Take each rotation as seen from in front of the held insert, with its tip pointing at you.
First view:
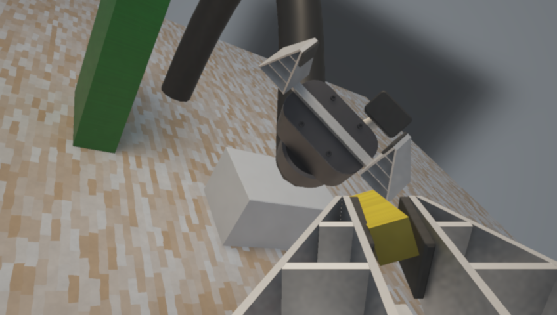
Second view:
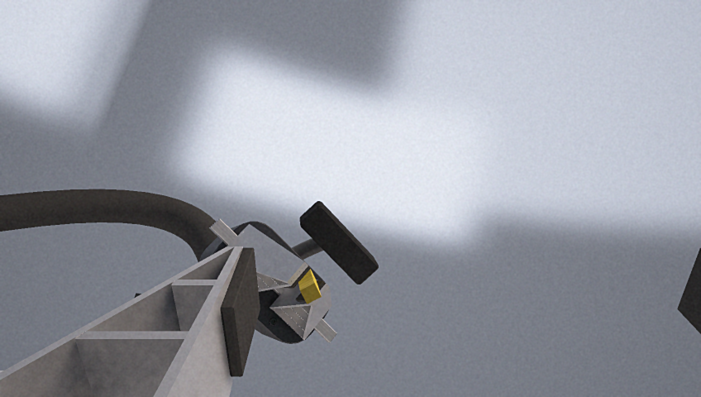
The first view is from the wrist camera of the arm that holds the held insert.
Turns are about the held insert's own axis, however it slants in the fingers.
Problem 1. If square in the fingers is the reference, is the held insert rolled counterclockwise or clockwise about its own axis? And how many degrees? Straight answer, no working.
clockwise, 17 degrees
